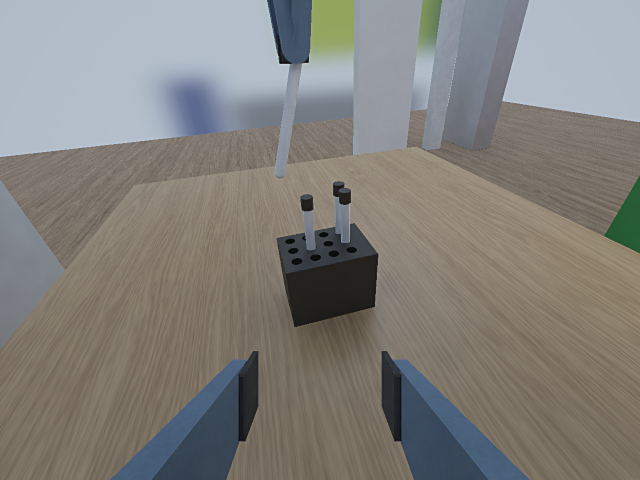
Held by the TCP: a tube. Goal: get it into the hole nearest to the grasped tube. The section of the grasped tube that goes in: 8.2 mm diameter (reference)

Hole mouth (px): [293, 250]
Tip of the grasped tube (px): [279, 178]
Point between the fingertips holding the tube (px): [293, 63]
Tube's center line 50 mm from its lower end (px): [289, 107]
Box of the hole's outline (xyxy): [288, 247, 298, 253]
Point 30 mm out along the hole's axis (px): [289, 221]
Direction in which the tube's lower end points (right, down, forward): [-0.19, 0.93, 0.32]
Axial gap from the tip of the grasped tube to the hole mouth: 0.069 m
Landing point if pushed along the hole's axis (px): [289, 251]
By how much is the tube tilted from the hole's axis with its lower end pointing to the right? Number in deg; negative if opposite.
-16.5
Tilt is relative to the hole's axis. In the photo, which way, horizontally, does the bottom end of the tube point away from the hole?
Left
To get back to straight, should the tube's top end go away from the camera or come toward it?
Toward
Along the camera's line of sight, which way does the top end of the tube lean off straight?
Away from the camera
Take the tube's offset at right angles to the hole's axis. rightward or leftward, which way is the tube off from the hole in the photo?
leftward
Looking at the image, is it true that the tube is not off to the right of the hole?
Yes
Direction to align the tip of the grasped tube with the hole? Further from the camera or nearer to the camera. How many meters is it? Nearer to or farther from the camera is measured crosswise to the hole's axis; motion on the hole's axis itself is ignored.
0.000 m
